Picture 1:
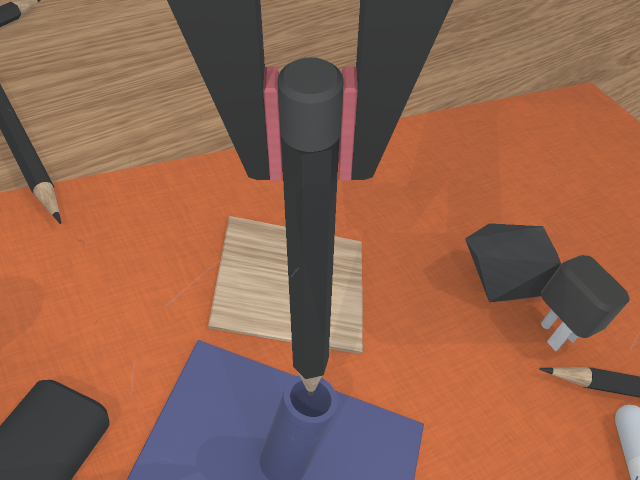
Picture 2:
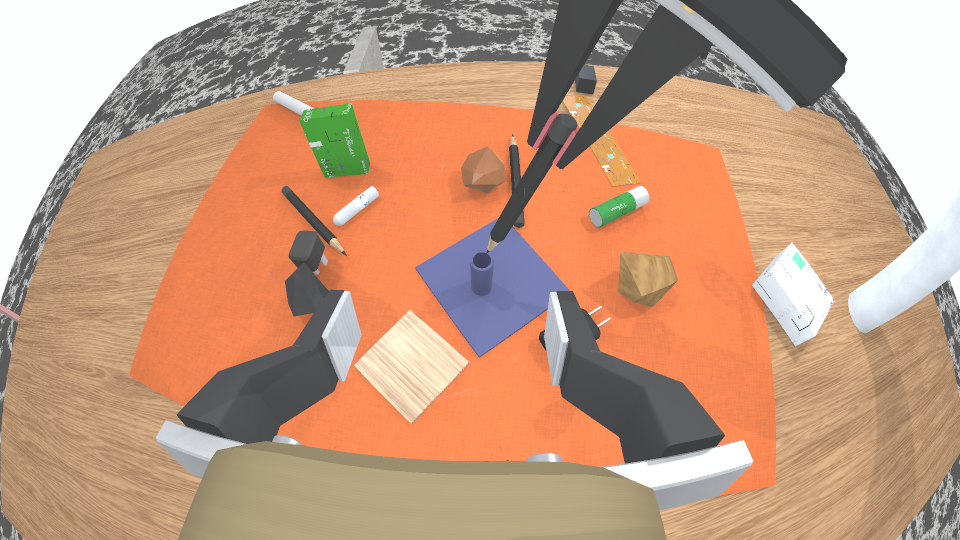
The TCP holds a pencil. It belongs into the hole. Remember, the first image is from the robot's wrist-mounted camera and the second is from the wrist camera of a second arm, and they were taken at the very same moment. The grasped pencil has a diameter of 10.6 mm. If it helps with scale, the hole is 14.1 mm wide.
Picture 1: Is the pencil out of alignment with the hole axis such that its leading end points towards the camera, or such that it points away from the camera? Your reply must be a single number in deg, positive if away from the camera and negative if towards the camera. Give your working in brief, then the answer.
Leading end at (311, 394)
50 mm back along its center line: (310, 319)
If it were straight, that would be at (352, 296)
The difference has a component of 32.8 px towards the camera
At about 2.88 px/mm, that's 32.8 / 2.88 = 11.4 mm
Its tail end leans asin(11.4 / 50) = 13° that way, so its leading end points away from the camera
Answer: +13
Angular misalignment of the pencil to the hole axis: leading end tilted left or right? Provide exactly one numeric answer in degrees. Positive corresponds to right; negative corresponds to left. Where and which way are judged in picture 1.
+9
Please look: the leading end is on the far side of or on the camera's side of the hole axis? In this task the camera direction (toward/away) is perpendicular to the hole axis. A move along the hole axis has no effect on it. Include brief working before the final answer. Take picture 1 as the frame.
Picture 1: leading end at (311, 394), hole at (310, 397)
Picture 2: leading end at (486, 252), hole at (481, 260)
Let g be the gap along the axis, d the offset away from picture 1's camera, and s the offset to the right in picture 1
s ≈ -0.4 mm
In picture 1 it looks 1.1 mm out along the axis: 0.55 g + 0.84 d = 1.1
In picture 2 it looks 5.6 mm out along the axis: 0.49 g - 0.47 d + 0.74 s = 5.6
Solving: g = 8.2 mm, d = -4.0 mm
Answer: Camera's side
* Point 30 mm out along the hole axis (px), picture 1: (332, 346)
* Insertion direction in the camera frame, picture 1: [-0.23, 0.68, 0.70]
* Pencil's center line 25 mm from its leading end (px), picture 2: (497, 235)
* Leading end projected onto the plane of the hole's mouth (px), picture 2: (486, 258)
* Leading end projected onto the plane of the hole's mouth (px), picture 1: (305, 407)
